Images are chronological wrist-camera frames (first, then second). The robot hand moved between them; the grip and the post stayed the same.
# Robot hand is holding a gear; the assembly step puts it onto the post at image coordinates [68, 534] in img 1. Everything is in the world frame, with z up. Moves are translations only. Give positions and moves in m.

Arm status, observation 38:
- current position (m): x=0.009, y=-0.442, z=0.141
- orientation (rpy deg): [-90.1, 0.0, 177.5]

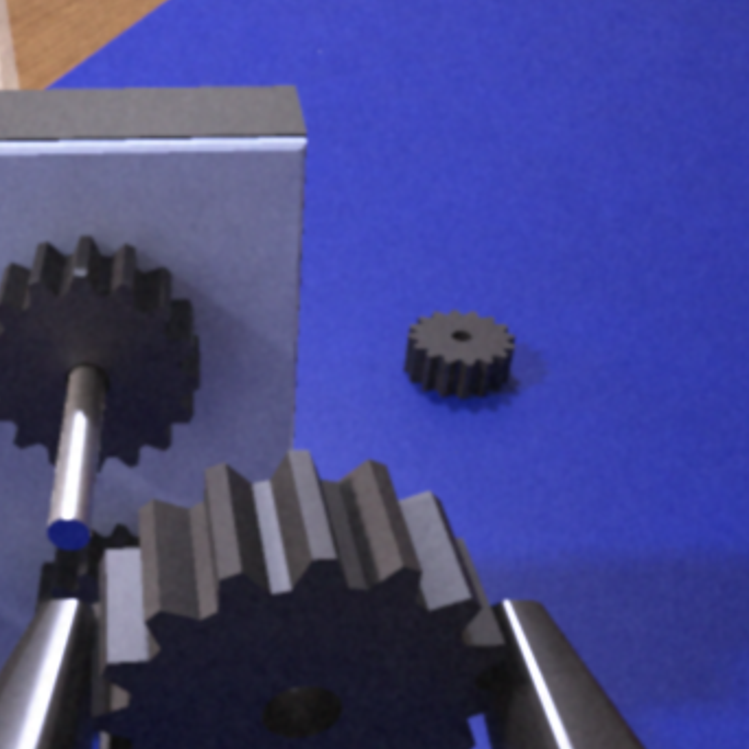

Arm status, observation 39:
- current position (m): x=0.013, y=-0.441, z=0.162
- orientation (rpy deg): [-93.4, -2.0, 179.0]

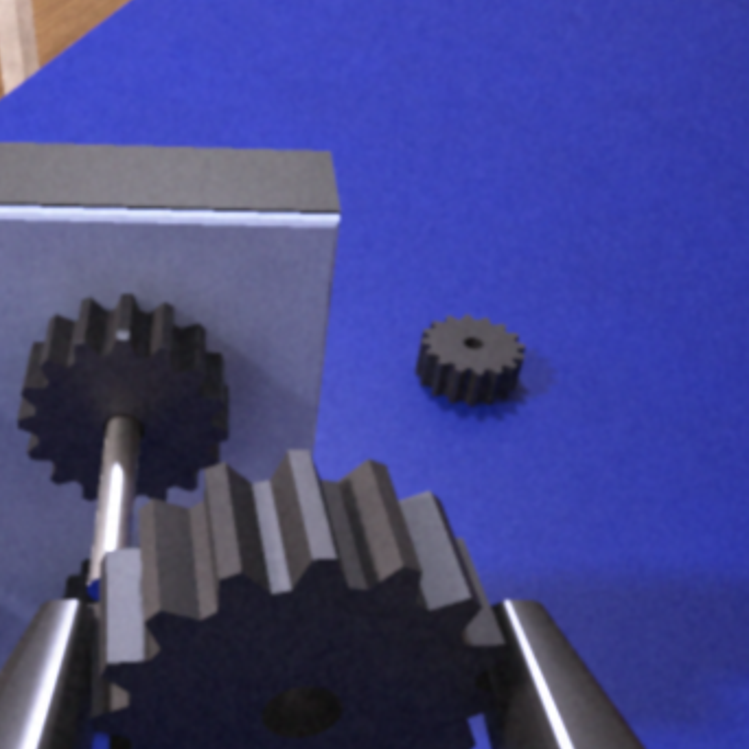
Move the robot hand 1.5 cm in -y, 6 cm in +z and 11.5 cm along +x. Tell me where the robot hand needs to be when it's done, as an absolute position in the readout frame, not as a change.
x=0.128, y=-0.456, z=0.222
